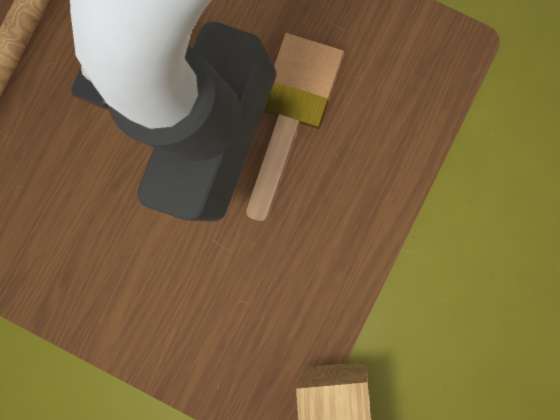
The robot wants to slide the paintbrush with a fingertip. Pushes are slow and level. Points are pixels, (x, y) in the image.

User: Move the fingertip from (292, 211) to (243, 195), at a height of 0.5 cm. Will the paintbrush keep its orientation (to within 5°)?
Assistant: No
